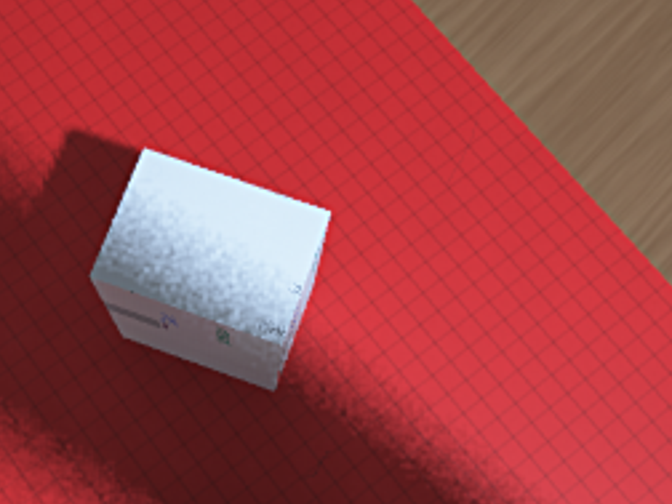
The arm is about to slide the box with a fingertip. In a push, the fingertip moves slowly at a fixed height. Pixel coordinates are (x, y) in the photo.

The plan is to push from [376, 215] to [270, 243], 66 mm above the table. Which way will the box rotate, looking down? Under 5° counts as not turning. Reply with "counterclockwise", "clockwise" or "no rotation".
no rotation
